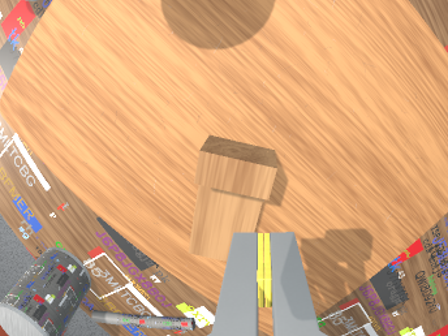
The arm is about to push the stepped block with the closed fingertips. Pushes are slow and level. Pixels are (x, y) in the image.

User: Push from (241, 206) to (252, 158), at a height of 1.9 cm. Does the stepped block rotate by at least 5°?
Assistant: Yes.
